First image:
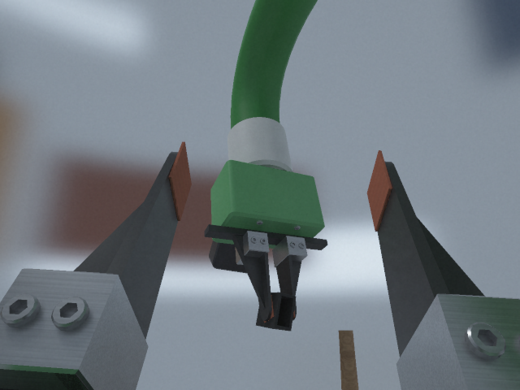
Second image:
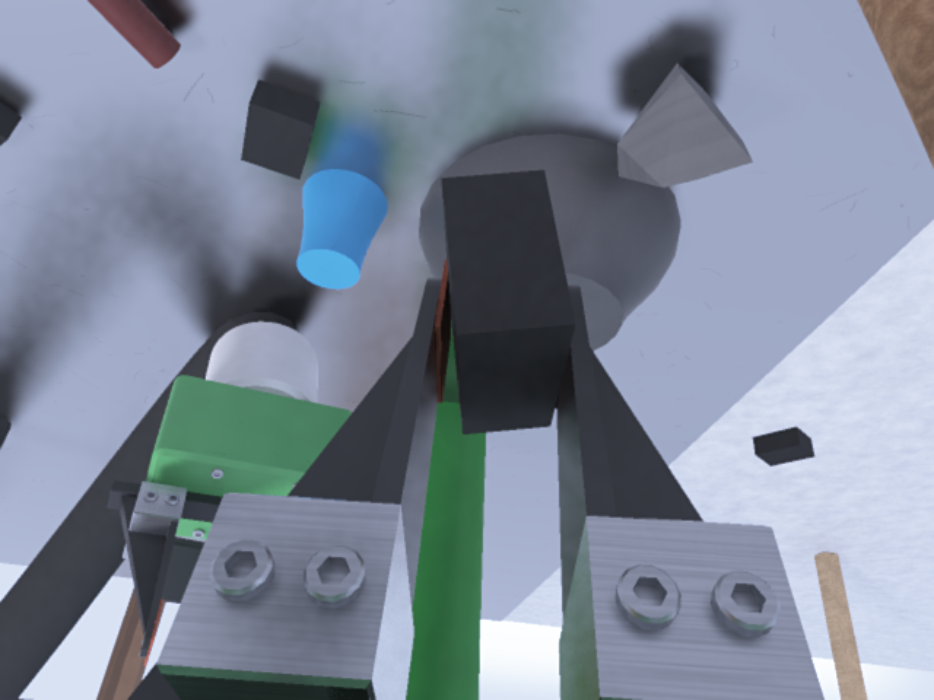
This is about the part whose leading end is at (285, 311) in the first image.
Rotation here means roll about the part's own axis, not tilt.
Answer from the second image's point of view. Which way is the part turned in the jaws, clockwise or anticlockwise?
Anticlockwise
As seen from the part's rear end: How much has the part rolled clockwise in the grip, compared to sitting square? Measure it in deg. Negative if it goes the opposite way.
-9.1
